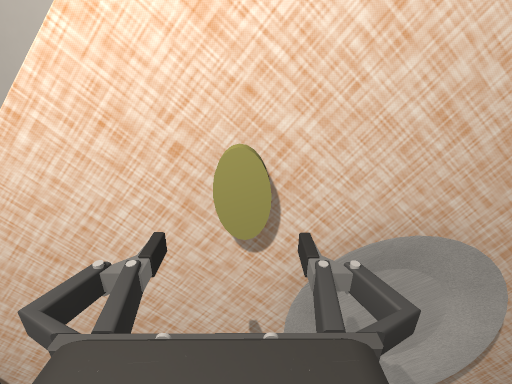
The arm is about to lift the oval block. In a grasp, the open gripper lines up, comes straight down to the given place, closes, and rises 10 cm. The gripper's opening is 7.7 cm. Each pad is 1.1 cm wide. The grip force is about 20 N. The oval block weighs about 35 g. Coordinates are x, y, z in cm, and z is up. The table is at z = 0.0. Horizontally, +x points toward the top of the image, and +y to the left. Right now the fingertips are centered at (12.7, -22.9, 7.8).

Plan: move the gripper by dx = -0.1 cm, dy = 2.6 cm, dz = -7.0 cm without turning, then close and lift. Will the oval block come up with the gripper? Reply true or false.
false
